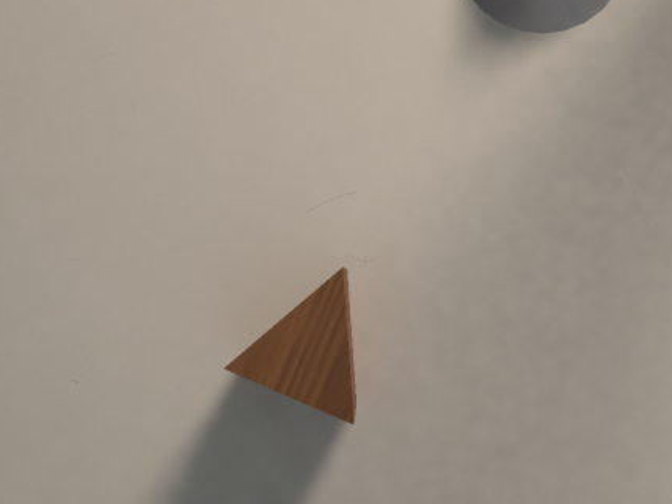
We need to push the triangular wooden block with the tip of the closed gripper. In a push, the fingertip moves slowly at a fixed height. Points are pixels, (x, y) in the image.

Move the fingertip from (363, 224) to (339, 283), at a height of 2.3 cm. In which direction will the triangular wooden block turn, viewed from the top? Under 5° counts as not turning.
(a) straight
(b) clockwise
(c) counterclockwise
a
